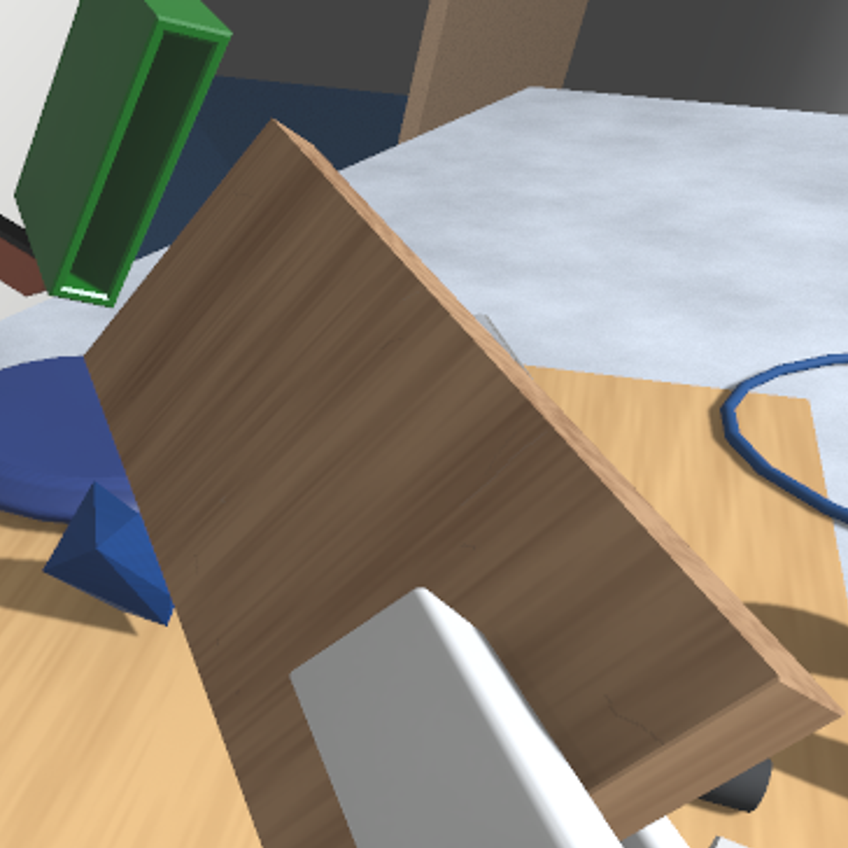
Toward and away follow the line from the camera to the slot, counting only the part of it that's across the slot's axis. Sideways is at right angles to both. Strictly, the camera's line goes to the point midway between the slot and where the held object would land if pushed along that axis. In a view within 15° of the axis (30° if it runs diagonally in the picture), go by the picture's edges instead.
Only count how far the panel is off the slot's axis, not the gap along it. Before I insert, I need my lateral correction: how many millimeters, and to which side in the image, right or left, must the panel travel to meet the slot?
0.9 mm, left

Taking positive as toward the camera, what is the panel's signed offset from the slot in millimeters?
-3.4 mm

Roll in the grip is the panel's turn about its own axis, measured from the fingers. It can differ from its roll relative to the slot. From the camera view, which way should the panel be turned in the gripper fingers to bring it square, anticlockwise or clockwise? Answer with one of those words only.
clockwise

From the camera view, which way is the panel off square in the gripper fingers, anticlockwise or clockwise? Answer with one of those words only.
anticlockwise

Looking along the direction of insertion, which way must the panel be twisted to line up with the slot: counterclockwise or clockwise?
counterclockwise
